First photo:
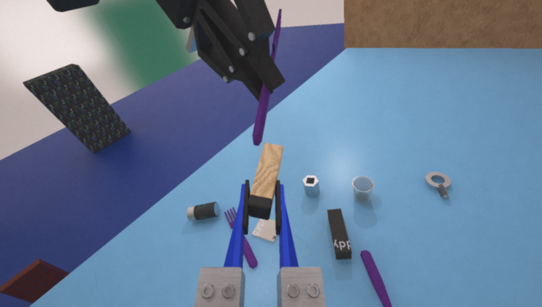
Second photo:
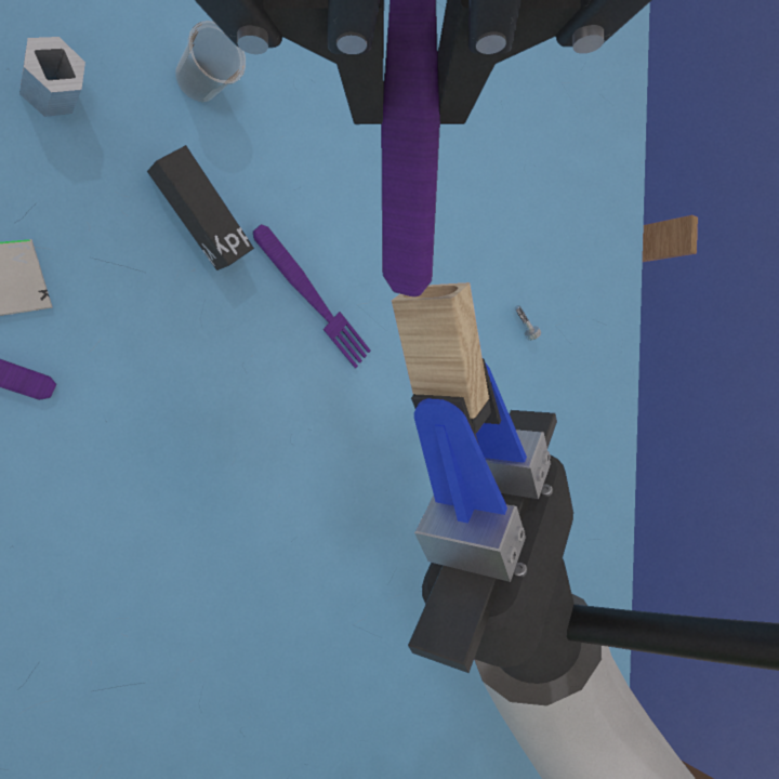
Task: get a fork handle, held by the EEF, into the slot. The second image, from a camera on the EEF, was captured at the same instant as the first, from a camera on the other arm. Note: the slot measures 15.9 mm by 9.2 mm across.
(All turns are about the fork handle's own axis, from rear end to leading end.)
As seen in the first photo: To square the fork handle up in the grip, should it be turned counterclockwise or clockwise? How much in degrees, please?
29.4° clockwise
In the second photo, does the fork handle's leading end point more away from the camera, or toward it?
Away
